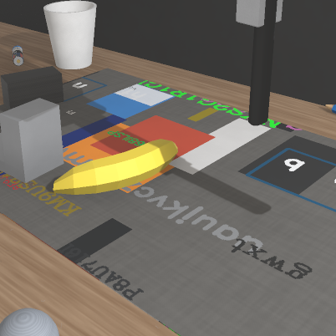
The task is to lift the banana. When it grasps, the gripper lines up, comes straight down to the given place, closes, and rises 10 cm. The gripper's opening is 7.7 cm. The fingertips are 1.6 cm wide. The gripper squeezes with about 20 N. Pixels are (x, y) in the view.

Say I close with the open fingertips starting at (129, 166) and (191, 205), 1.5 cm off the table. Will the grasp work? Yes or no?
No
